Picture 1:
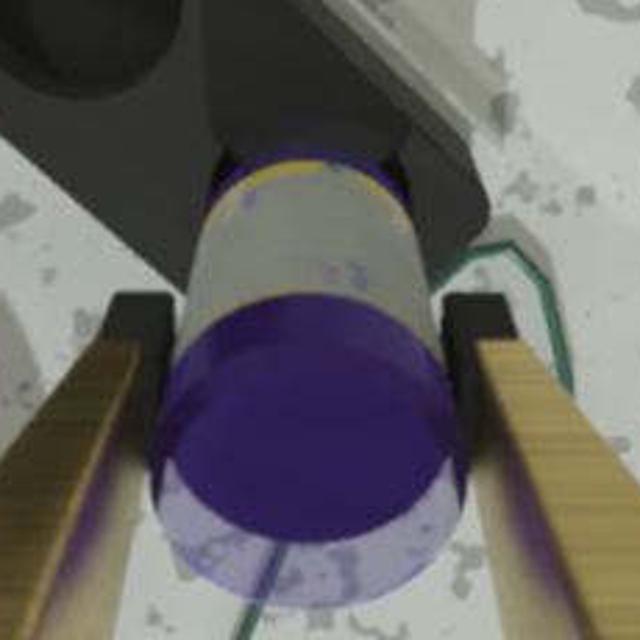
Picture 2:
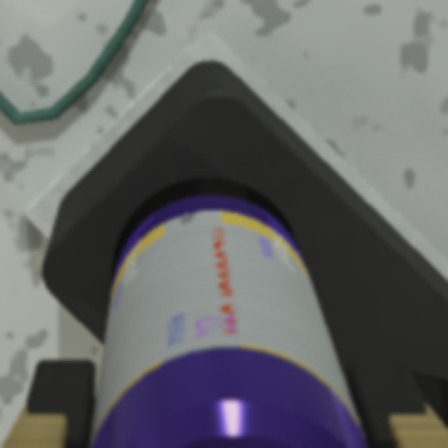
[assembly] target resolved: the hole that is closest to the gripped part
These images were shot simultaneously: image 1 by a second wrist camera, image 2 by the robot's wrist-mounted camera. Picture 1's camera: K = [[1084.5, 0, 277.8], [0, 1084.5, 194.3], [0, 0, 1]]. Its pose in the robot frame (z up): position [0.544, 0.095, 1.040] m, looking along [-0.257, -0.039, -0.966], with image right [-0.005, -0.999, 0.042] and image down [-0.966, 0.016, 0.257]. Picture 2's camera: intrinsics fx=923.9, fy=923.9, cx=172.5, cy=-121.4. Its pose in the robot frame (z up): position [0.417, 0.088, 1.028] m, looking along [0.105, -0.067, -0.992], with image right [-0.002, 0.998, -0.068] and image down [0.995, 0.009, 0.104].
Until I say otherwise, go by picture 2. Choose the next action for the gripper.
Shift the gripped part 1.3 mm away from the camera. Then slide it straight in.
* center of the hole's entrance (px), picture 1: [309, 211]
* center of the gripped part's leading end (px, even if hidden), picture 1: [307, 239]
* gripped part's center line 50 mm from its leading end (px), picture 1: [307, 429]
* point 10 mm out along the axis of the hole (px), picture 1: [307, 235]
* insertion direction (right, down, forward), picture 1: [0.05, -0.34, 0.94]
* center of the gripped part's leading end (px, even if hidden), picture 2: [210, 287]
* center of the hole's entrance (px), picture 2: [207, 272]
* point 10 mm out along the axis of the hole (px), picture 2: [210, 300]
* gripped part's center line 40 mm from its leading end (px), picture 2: [224, 439]
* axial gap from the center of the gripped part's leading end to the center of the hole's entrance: 8.3 mm
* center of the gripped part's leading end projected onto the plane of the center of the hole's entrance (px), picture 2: [207, 264]
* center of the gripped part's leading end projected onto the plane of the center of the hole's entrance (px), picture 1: [308, 218]
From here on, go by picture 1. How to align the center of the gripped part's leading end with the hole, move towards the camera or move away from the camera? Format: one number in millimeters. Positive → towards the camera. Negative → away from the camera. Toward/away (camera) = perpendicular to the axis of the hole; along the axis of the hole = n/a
1.3
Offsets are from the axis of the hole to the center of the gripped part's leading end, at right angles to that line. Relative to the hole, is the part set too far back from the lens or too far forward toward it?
Too far back from the lens, 1.3 mm.
